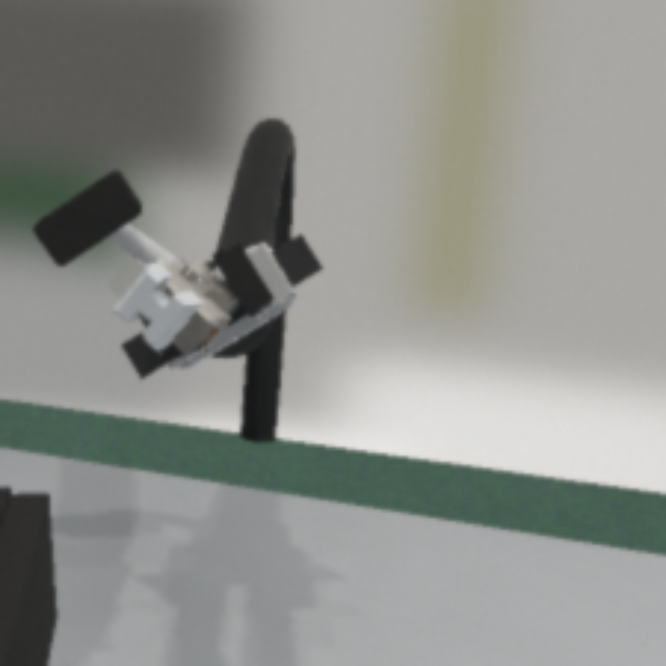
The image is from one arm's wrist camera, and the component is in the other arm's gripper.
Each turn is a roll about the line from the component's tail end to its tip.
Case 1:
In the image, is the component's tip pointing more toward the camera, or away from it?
Toward

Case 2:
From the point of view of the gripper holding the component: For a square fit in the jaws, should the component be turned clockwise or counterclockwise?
Counterclockwise

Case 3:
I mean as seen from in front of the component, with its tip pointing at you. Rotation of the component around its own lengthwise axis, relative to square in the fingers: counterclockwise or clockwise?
Counterclockwise
